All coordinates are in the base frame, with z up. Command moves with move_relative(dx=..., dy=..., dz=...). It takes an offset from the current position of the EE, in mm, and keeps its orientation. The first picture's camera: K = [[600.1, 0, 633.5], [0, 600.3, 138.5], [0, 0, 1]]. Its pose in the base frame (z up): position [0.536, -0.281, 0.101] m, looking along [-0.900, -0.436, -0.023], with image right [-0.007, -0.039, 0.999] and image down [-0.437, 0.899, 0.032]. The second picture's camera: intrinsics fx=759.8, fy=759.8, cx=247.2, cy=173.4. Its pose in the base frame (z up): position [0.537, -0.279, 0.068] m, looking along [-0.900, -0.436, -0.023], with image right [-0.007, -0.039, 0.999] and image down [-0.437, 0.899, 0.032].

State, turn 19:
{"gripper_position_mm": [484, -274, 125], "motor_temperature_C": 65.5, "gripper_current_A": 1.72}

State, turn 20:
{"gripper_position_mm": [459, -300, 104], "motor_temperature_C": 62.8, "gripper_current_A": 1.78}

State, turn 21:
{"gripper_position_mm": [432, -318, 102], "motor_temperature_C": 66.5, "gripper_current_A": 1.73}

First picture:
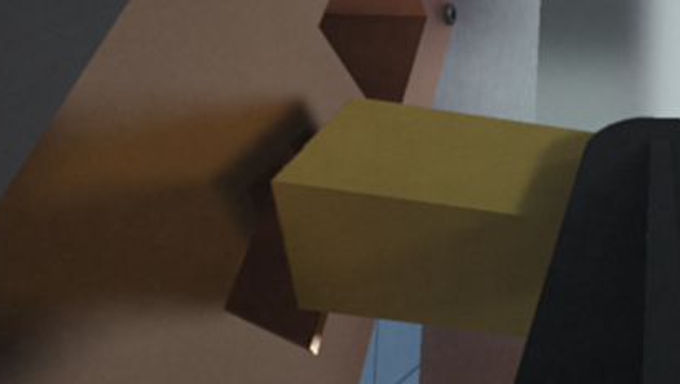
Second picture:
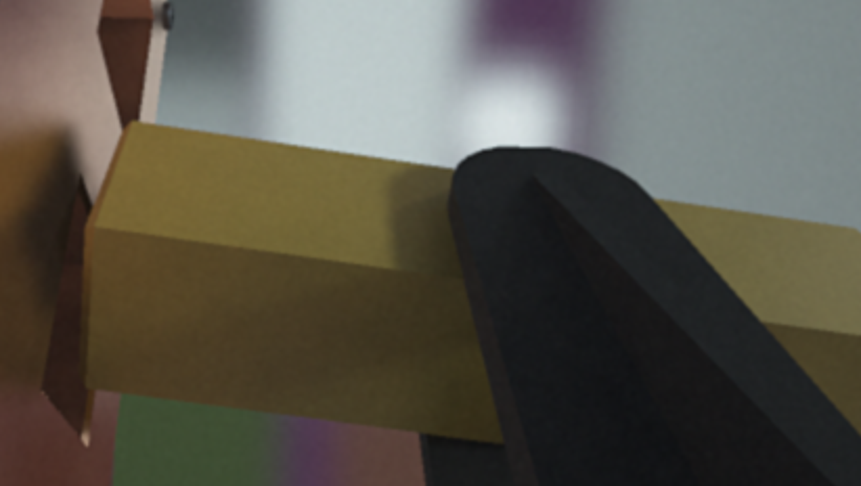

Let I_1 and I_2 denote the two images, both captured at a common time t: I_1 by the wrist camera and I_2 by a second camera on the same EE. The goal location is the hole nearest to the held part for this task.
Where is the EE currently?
[432, -318, 102]

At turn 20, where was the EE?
[459, -300, 104]

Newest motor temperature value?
66.5 C
